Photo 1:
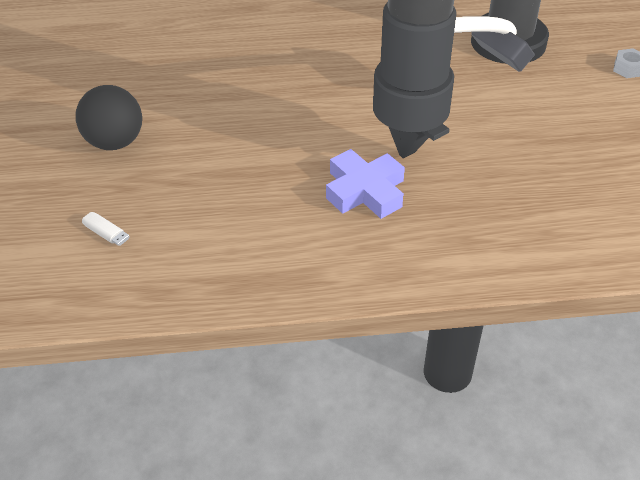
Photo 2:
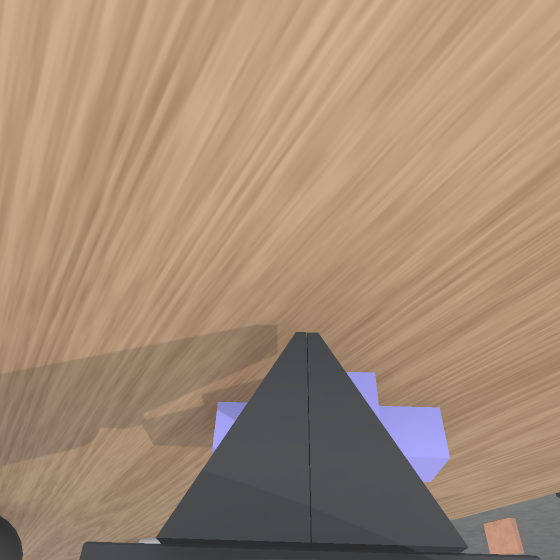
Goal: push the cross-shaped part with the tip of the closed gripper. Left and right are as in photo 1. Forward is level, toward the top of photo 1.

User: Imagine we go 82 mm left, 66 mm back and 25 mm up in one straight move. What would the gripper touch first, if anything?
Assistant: The cross-shaped part
